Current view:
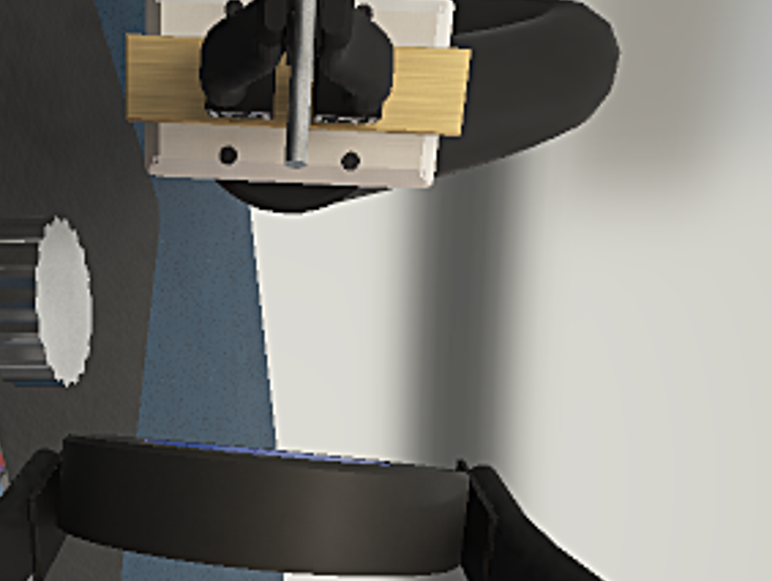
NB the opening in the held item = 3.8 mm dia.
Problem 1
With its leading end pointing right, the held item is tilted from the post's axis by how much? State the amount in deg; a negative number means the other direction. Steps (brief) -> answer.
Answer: Leading end at (265, 451)
10 mm back along its center line: (258, 519)
If it were straight, that would be at (261, 520)
The difference has a component of 2.5 px left
At about 6.85 px/mm, that's 2.5 / 6.85 = 0.4 mm
Its back end leans asin(0.4 / 10) = 2° that way, so its leading end points right
Final answer: +2

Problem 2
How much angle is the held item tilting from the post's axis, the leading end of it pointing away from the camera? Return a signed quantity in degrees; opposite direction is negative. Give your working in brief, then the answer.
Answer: If it were straight, the held item would be seen about 88° from end-on
It's seen about 91° from end-on
Its back end leans 91 - 88 = 3° away from the camera, so its leading end points toward the camera
Final answer: -3

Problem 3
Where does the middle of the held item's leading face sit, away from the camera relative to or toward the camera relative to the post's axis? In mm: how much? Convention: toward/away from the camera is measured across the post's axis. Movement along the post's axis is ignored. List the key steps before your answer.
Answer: Leading end at (265, 451), post at (295, 164)
Gap along the axis ≈ 43.4 mm
Pushed straight on, it lands at (283, 154)
Its miss has a component of 10.0 px toward the camera
Scale that way ≈ 2.63 px/mm
Offset = 10.0 / 2.63 = 3.8 mm
Final answer: Toward, 3.8 mm

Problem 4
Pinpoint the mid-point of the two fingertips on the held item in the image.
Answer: (261, 490)

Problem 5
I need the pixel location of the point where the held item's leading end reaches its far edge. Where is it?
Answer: (267, 448)
